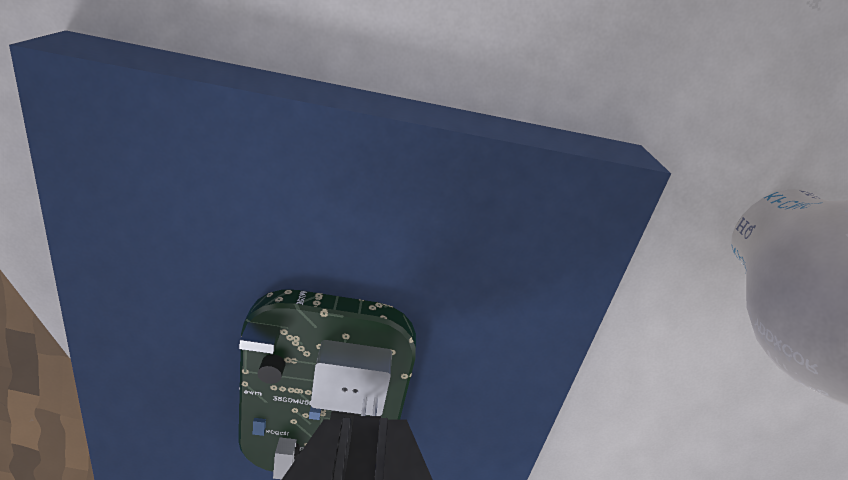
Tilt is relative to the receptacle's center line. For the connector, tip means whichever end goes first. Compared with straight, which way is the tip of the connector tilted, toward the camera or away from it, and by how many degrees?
Away from the camera, 3°
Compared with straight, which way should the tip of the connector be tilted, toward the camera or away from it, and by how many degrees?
Toward the camera, 3°
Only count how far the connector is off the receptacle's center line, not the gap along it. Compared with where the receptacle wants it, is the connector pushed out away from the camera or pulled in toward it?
Pushed out
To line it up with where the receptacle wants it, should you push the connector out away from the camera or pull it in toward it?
Pull in
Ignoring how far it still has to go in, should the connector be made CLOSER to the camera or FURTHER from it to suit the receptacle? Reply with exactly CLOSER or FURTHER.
CLOSER
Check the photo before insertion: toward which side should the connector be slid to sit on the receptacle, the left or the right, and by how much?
The left, 5.2 mm
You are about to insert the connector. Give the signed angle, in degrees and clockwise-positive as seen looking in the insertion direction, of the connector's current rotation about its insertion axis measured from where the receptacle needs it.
-11°
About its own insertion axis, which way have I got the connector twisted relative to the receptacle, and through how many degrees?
Counterclockwise, through 11 degrees.
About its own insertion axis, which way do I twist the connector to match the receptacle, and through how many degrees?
Clockwise, through 11 degrees.
